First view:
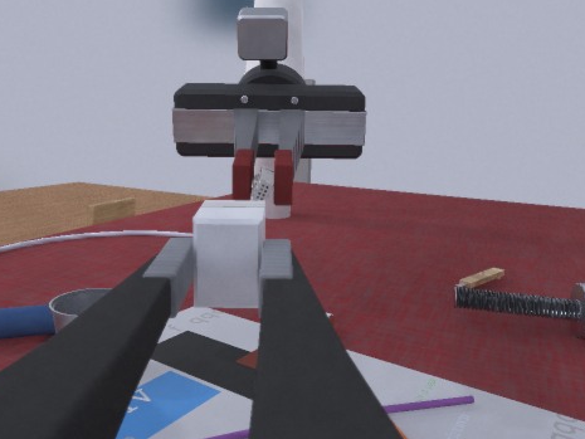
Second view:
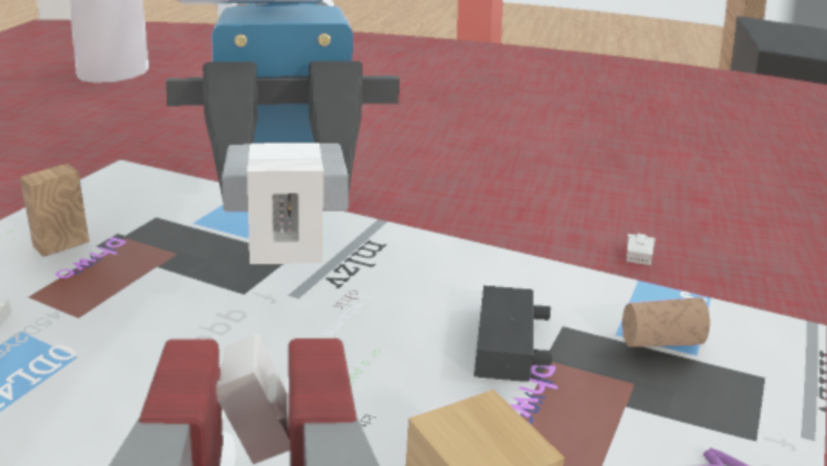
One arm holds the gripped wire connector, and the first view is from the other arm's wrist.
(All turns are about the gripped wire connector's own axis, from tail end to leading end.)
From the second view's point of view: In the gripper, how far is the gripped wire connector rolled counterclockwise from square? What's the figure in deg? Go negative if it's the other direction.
24

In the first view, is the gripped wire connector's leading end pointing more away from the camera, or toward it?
Toward

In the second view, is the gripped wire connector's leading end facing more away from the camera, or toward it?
Away

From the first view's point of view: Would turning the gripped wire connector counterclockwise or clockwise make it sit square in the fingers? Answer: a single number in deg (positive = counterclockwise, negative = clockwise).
24
